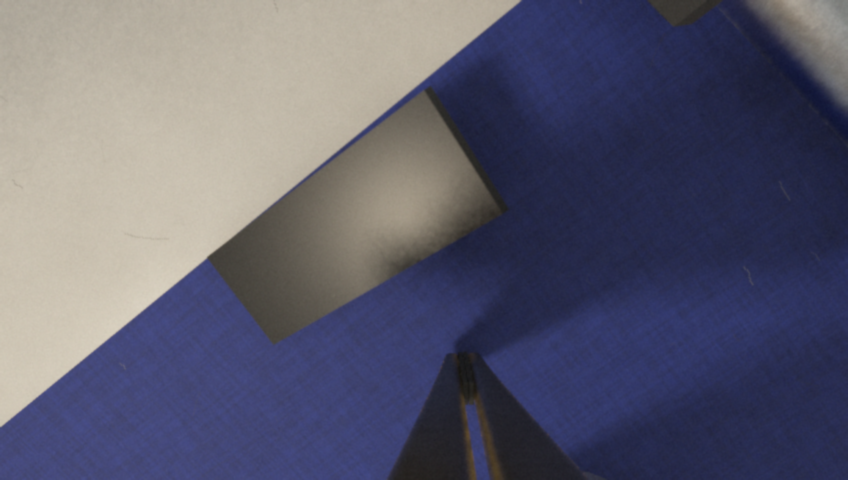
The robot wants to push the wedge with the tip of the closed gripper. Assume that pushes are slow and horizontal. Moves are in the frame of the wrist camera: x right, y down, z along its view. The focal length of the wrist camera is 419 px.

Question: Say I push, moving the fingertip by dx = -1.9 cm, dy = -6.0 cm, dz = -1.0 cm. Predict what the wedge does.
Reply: It slides, and turns counterclockwise by about 25° (seen from above).

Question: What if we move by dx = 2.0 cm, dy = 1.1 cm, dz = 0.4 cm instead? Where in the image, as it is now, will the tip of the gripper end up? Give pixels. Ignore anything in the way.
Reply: (519, 389)
